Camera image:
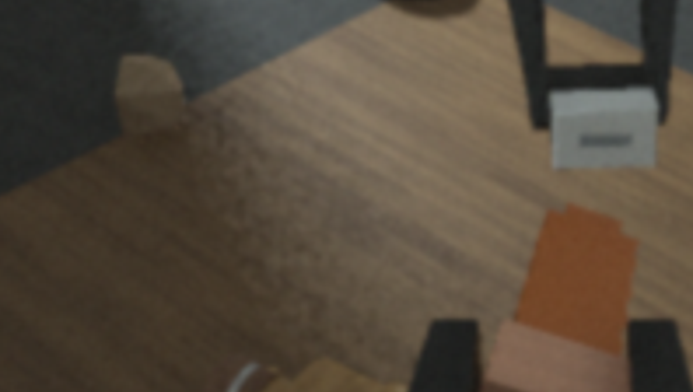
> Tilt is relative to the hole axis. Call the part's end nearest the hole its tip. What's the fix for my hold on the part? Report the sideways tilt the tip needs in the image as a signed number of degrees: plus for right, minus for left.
-12°
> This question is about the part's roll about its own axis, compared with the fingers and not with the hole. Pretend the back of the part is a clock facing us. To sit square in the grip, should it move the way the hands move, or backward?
It should move backward, 18°.
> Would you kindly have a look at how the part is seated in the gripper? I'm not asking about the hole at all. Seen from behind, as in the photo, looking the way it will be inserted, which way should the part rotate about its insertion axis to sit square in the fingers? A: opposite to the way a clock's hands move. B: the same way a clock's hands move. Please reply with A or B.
A
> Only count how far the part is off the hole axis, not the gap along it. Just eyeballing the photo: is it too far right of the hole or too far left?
It's too far left.
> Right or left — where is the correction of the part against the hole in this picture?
Right
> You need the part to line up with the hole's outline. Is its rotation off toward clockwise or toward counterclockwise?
It's off toward clockwise.
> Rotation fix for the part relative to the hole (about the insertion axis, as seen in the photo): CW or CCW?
CCW
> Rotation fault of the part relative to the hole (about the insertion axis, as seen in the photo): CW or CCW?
CW
